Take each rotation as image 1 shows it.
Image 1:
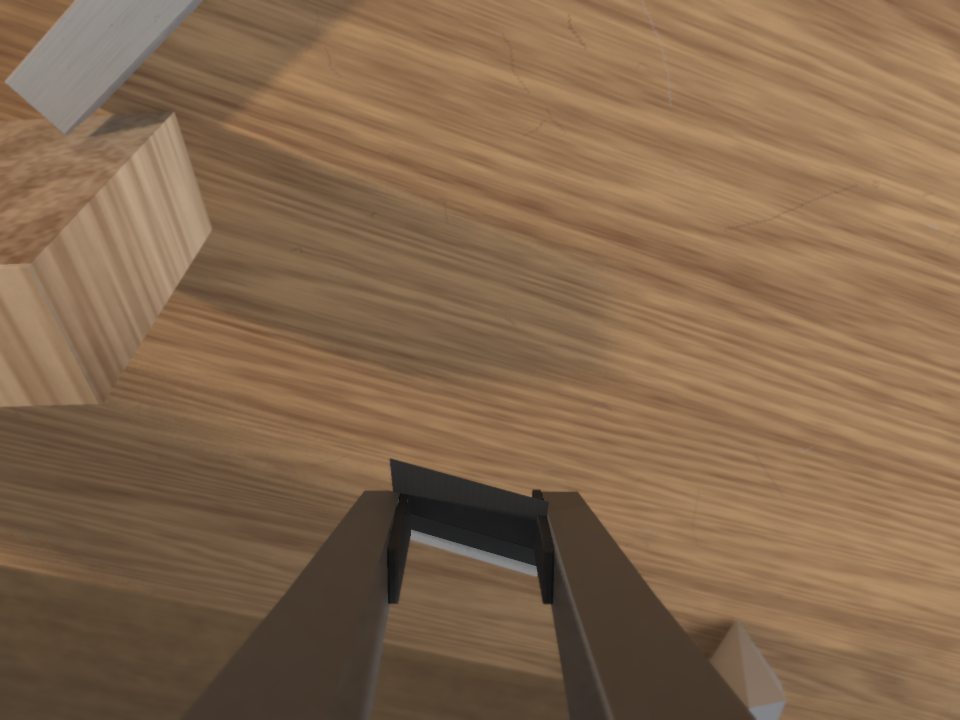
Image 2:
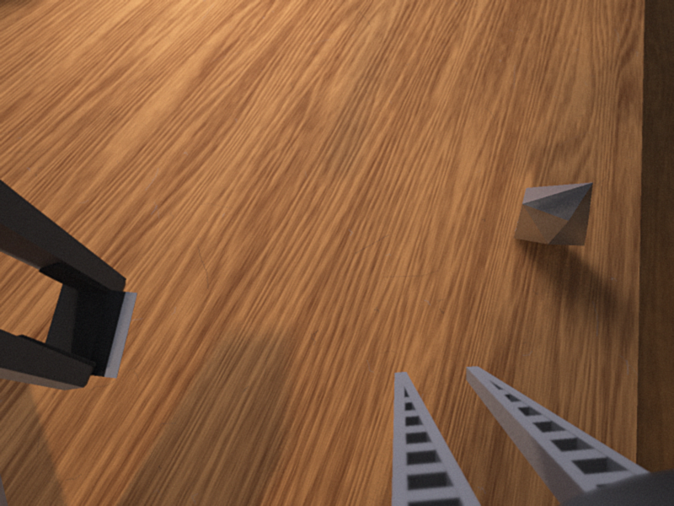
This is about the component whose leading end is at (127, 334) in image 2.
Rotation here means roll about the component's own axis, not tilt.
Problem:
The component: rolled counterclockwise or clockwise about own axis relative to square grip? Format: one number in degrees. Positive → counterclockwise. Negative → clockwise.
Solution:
-17
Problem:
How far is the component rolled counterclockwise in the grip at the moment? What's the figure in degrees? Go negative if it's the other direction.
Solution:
-17
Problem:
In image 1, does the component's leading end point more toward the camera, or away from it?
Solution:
Away
